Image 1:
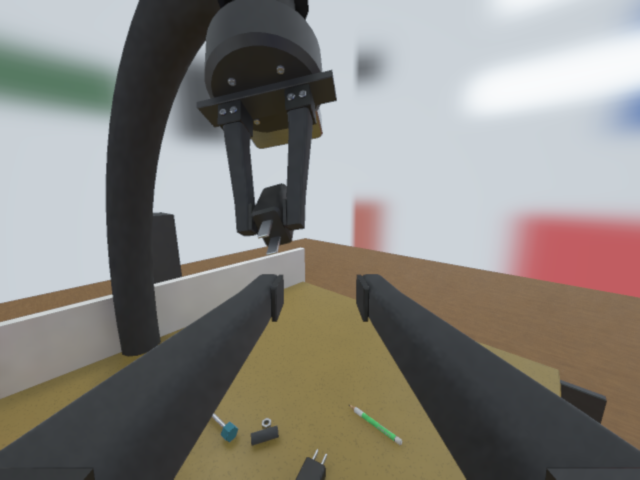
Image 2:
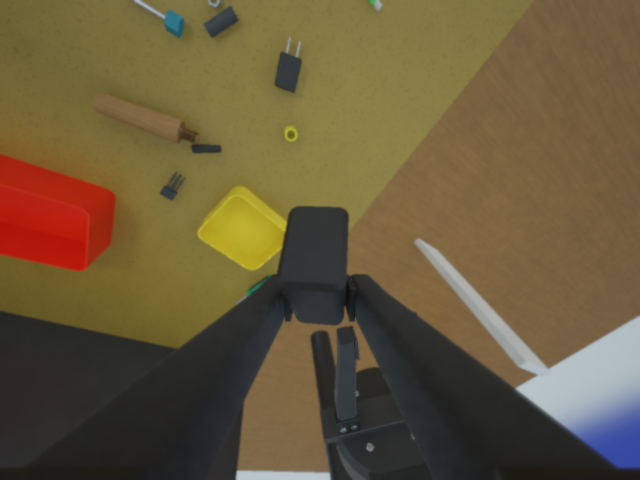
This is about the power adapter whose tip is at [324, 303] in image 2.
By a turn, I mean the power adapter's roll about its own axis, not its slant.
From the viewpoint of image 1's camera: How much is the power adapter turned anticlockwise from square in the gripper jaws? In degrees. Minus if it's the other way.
5.2
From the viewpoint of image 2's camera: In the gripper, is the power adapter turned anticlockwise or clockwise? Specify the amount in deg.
clockwise, 5.2°
